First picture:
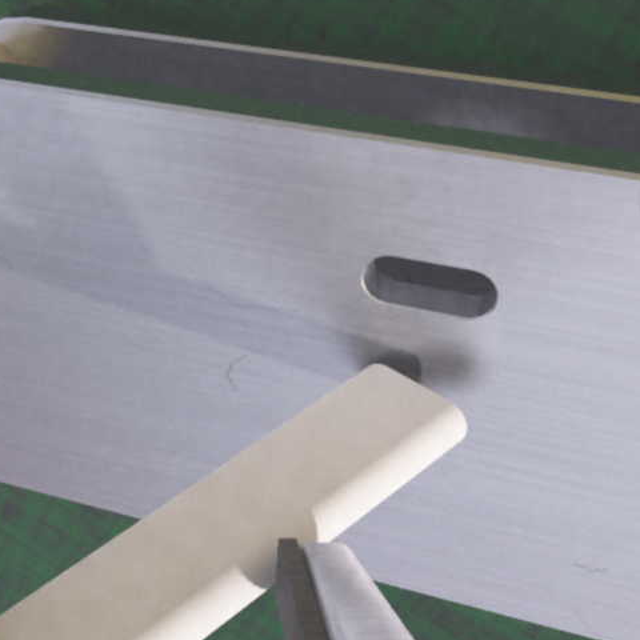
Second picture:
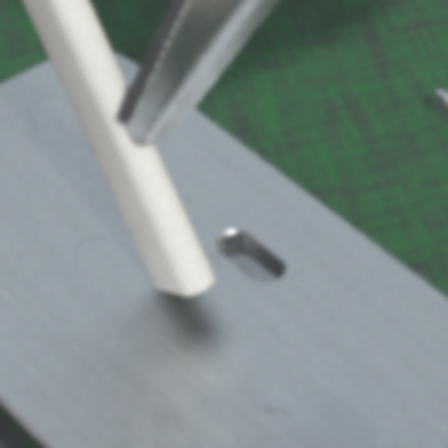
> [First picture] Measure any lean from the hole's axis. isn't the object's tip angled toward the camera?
yes
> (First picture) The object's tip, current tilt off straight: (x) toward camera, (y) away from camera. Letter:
x
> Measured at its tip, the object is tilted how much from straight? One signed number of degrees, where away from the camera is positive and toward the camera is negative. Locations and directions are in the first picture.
-8°
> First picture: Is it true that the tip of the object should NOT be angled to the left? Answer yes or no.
no
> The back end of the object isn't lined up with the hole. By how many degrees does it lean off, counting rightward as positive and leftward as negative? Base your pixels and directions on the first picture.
-25°
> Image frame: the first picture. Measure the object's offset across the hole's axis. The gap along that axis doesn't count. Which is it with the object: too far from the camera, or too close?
Too far from the camera, 10.5 mm.
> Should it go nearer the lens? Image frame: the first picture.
Yes
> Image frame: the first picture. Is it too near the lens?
No
